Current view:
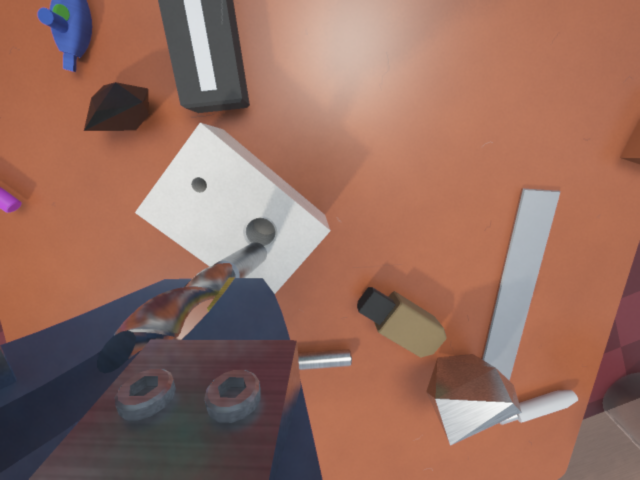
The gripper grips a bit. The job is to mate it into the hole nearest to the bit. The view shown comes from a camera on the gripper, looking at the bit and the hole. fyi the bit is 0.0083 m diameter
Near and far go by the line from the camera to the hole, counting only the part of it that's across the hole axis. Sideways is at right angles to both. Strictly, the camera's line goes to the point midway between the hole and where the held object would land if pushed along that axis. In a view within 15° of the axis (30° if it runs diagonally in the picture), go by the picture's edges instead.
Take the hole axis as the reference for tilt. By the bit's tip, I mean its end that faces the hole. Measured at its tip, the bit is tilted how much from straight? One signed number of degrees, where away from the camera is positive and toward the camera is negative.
+3°
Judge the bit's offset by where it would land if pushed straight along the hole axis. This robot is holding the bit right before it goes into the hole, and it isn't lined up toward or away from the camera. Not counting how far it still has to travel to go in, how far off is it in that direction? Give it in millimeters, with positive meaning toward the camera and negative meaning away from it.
-7.4 mm
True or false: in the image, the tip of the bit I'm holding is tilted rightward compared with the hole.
True
